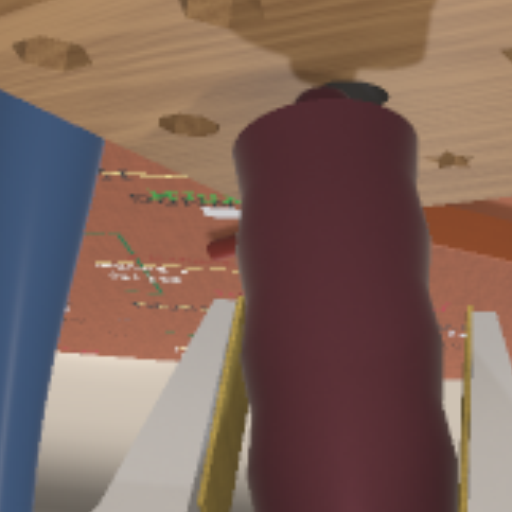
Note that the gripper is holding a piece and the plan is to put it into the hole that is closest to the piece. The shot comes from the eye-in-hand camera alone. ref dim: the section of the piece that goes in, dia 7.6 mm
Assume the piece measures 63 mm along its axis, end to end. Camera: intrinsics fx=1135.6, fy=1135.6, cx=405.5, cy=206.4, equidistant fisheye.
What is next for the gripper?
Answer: Swing the piece's back end 8° to the left and 12° further from the camera, pivoting on its tip. Shift the piece 3.6 mm to the right and 1.2 mm further from the camera. Then guide it straight in.
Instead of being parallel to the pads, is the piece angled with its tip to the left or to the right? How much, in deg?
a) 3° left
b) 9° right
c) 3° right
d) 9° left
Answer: d
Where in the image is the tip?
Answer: (321, 101)
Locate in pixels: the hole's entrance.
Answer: (352, 94)
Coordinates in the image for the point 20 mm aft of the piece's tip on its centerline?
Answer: (333, 255)
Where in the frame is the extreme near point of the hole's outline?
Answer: (354, 80)
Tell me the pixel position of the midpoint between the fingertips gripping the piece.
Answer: (356, 337)
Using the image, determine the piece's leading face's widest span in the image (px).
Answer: 54
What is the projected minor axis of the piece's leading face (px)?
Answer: 30
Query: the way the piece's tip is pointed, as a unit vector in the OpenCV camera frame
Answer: [-0.10, -0.88, 0.47]
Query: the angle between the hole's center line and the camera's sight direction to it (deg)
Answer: 67
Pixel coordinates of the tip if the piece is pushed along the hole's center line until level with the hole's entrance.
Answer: (323, 88)
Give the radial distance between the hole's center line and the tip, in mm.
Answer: 3.8
